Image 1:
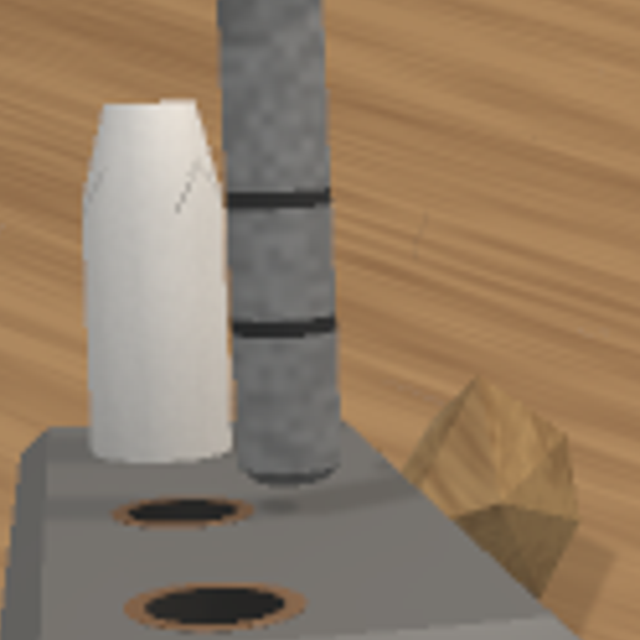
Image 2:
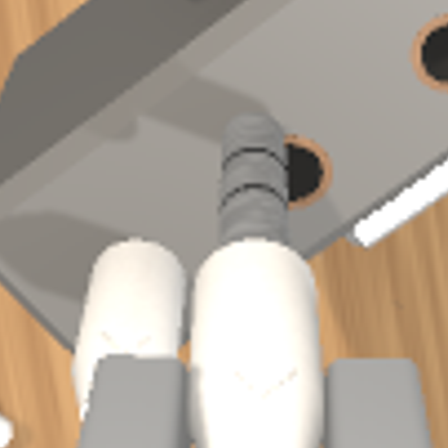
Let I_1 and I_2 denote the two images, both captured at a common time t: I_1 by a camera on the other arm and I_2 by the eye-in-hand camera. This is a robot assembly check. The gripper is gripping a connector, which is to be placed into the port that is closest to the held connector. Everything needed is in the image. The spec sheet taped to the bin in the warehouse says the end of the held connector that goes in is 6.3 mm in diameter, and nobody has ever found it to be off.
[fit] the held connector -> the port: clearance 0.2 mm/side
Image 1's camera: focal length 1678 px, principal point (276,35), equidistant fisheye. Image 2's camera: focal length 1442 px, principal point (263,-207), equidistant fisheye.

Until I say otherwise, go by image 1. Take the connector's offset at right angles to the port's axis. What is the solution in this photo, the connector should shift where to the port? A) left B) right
A
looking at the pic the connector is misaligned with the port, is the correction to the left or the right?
to the left
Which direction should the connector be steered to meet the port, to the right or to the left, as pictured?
It should be steered to the left.
